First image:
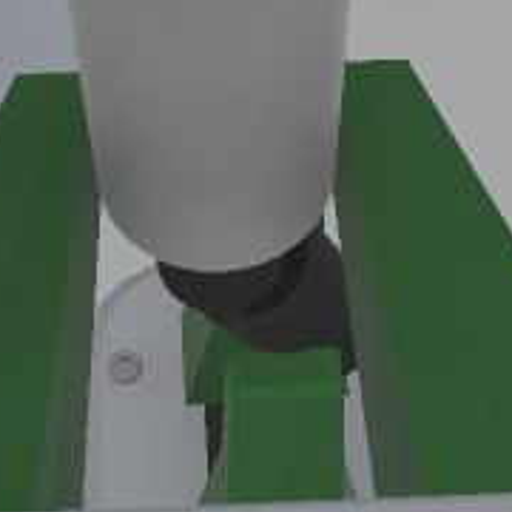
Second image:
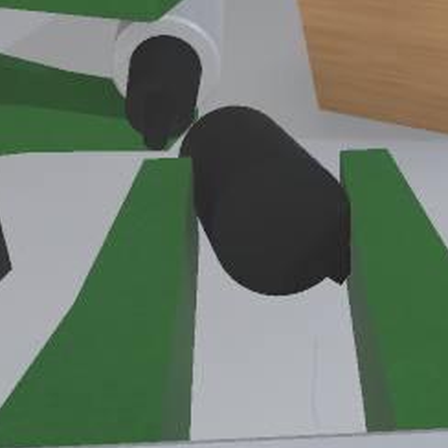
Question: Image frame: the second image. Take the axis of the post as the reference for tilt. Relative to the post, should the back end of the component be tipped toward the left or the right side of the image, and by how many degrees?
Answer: Toward the left side, 8 degrees
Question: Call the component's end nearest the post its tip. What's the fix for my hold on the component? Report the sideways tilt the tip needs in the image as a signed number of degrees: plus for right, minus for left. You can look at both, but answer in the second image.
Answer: 8°
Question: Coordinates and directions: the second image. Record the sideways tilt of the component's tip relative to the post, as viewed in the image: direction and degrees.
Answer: Left, 8°
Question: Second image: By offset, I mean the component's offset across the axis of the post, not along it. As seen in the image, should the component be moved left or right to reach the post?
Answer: Left
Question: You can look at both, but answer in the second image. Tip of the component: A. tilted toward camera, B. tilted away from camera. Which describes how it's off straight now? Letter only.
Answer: B
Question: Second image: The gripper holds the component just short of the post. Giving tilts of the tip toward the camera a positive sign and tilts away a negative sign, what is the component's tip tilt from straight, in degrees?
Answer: -18°
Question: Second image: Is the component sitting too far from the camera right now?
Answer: No
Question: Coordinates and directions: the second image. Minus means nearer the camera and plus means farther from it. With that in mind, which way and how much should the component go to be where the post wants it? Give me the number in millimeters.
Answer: +4.7 mm
